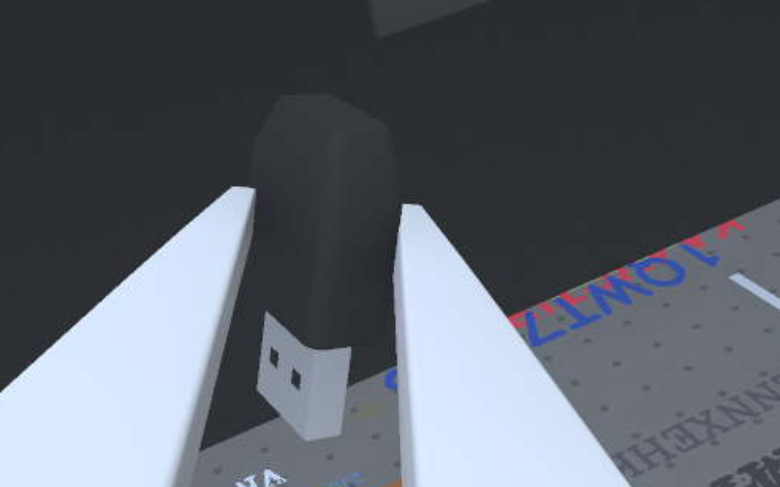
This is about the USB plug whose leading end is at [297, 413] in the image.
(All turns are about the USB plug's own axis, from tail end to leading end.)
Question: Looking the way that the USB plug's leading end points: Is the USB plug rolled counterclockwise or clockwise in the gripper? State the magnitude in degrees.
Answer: Counterclockwise, 31°
